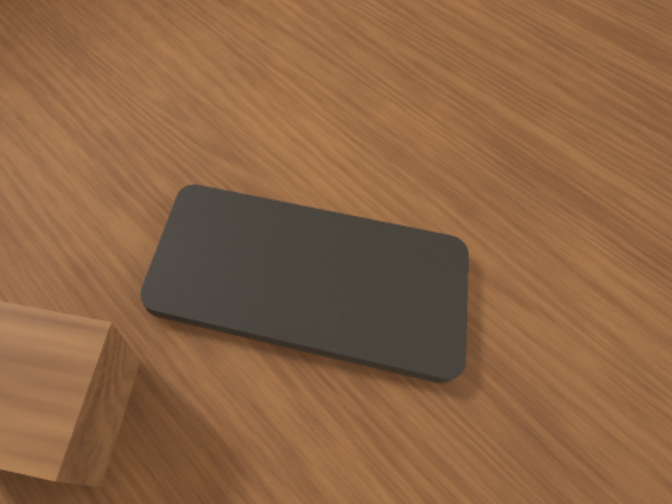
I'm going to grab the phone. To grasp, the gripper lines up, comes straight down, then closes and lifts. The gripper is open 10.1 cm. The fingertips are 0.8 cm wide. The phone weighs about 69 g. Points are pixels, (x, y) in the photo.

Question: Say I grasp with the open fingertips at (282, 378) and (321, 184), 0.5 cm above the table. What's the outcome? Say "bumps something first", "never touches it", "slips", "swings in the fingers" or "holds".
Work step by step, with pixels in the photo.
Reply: Way in: clear.
The fingers overlap it by 0.3 cm from their tips.
Width at the pads: 6.8 cm
Once gripped, the pads press on it head-on.
Weight: about 69 g
Center of mass: (307, 274), 0.2 cm horizontally from the middle of where it's gripped
The pads can hold that.
Answer: holds
